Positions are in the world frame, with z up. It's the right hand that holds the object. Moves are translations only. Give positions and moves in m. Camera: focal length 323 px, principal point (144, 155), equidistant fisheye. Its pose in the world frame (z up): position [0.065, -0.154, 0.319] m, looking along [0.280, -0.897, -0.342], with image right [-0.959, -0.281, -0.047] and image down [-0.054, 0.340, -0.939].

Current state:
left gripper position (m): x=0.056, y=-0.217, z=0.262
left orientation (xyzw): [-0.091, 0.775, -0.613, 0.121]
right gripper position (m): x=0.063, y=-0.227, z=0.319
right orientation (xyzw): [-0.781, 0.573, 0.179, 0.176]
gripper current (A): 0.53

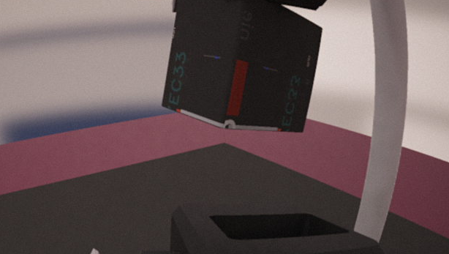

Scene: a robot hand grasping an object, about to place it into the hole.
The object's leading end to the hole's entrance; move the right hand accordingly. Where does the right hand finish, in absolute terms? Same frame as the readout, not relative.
x=0.051, y=-0.223, z=0.295
